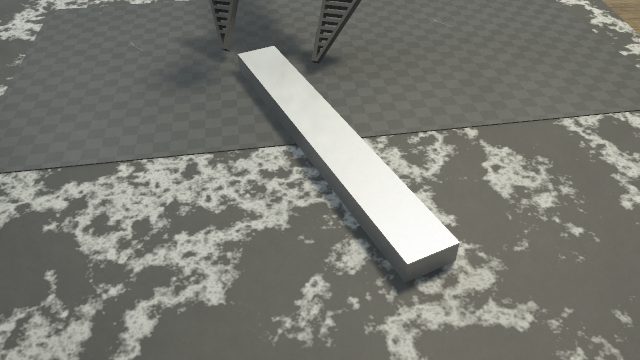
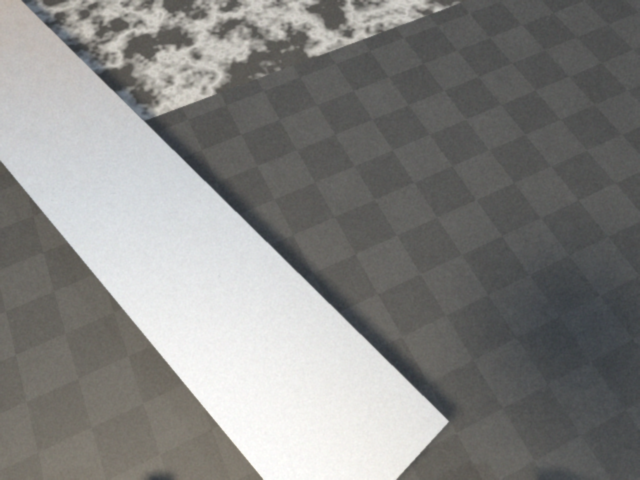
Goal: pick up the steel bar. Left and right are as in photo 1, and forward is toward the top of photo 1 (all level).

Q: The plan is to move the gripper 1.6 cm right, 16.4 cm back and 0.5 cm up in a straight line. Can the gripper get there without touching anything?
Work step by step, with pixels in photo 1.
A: Path of the gripper's tip: (269, 55) to (275, 170)
Height above the table: 1.0 cm to 1.4 cm
After 5.7 cm, a finger hits the steel bar at (317, 93).
Answer: No.
